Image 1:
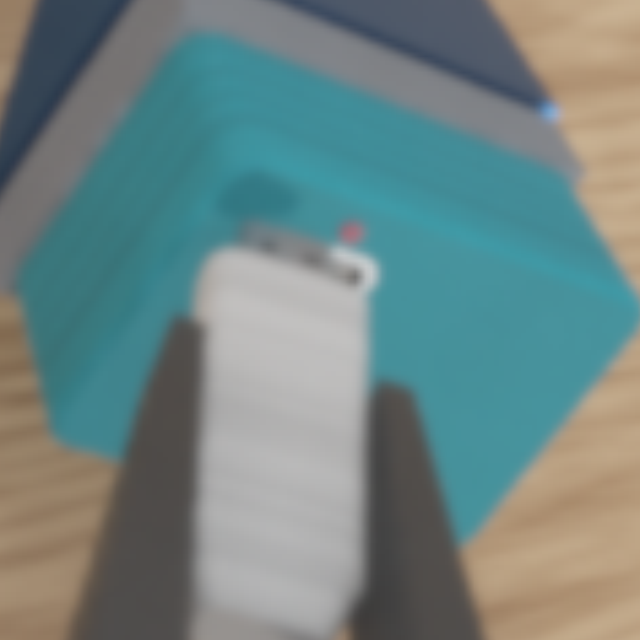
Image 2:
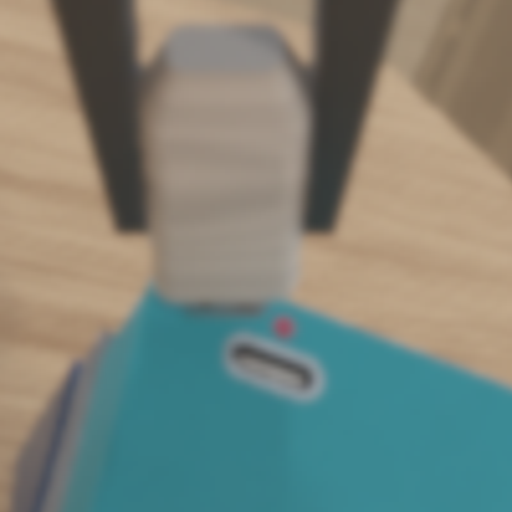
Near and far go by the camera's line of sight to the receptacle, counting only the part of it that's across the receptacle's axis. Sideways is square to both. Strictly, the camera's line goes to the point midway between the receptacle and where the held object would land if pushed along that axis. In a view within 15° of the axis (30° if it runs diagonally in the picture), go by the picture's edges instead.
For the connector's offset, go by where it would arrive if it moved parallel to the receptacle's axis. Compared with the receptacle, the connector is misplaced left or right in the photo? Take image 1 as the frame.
Left
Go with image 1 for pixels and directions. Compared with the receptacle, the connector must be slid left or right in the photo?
Right
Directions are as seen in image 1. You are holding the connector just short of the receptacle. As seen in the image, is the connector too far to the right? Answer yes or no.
No
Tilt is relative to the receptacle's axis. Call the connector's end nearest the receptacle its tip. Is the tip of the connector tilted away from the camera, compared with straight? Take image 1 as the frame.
Yes
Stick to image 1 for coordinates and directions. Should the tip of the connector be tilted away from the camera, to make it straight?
No
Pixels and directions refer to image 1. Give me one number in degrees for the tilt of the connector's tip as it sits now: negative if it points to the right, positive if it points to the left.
-15°
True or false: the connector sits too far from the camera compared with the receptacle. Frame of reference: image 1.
False
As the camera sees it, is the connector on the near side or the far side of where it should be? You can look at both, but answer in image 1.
the near side
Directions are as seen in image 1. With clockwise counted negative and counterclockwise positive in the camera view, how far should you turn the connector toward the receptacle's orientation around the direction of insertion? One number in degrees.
-14°
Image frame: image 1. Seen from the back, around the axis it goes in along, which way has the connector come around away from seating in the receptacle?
Counterclockwise
